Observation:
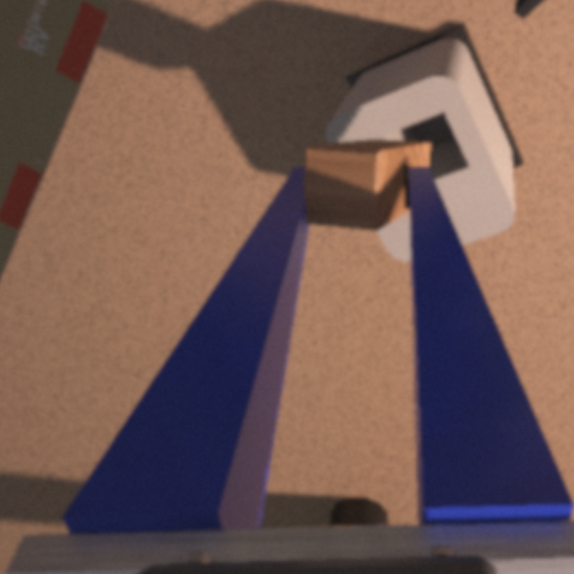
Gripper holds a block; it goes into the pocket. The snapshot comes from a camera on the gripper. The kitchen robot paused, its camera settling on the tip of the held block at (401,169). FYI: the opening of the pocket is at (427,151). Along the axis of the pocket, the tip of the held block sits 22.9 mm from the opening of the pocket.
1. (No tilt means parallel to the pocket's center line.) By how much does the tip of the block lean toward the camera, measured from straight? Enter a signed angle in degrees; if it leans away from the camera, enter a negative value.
-18.7°
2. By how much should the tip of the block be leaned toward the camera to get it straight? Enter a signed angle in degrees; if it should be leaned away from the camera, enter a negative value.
18.7°
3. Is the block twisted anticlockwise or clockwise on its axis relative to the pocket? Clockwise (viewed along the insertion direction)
Clockwise
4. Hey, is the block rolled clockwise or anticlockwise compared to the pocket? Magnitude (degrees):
Clockwise, 24.6°
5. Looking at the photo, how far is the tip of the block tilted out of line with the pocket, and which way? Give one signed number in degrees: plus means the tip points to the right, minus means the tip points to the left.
11.5°
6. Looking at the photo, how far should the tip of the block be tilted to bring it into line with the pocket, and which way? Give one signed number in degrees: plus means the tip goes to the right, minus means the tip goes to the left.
-11.5°
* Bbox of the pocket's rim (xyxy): [385, 111, 469, 187]
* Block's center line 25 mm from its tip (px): (383,174)
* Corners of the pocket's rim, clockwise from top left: (385,134), (444,111), (469,167), (412,187)
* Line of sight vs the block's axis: 14.9°
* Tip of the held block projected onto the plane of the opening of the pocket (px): (408,146)
